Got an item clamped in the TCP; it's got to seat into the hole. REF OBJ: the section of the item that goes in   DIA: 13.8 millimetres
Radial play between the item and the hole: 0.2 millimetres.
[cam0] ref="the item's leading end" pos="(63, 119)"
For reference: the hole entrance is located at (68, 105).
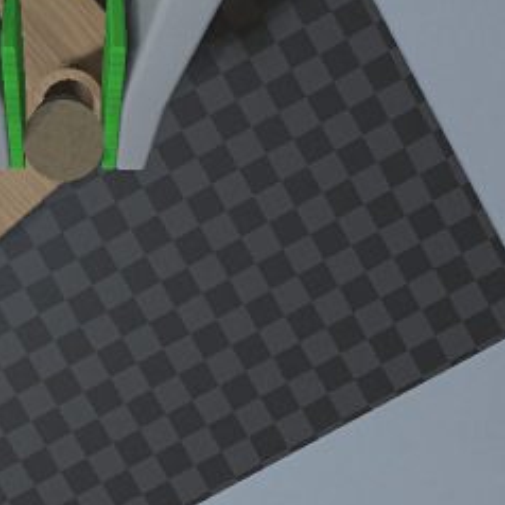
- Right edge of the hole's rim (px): (94, 105)
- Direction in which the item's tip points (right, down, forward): [0.00, -0.13, 0.99]
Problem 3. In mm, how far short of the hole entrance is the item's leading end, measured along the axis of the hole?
Hard to tell when looking along the axis: probably 24 to 49 mm. A side view would help.
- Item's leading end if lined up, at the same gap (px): (69, 112)
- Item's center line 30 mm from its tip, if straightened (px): (63, 128)
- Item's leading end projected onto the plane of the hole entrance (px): (63, 110)
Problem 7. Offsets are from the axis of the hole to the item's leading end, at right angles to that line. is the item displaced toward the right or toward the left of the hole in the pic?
toward the left
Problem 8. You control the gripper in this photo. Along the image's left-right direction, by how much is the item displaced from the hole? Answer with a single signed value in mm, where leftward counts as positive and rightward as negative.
+1.2 mm
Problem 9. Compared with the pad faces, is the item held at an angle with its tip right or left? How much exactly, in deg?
0.0°
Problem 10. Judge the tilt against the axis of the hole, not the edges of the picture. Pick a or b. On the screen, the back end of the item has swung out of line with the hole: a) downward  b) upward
a
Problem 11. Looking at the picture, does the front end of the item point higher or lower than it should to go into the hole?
higher
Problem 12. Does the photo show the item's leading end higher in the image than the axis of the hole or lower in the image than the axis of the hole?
Lower
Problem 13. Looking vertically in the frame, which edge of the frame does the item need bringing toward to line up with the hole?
The top edge
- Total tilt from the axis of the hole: 2.7°
